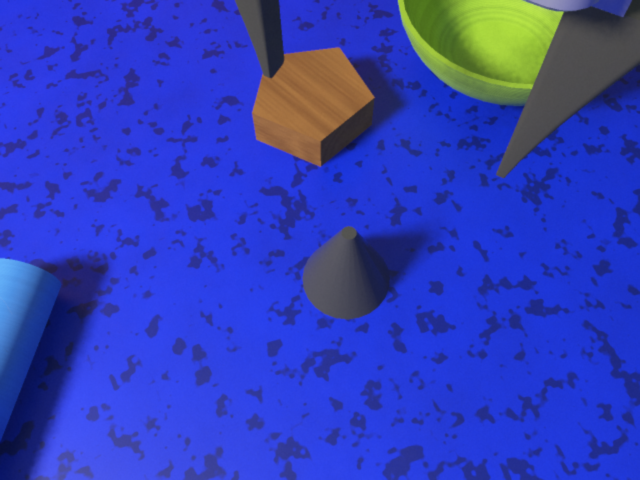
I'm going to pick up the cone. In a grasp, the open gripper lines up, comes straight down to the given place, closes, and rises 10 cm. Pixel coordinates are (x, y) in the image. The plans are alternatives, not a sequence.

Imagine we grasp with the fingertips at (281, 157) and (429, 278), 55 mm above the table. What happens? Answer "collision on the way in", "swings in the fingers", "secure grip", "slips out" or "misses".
misses

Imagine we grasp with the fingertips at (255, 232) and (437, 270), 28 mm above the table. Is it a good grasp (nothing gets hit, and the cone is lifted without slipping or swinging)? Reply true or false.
true

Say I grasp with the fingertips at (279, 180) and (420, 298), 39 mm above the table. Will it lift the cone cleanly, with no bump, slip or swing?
Yes.

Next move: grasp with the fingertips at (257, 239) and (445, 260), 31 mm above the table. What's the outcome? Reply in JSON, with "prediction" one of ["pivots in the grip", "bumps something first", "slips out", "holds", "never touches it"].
{"prediction": "holds"}

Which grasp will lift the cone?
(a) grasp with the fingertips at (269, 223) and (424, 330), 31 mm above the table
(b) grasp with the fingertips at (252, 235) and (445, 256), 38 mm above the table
(b)

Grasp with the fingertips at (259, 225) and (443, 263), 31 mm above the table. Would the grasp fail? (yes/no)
no
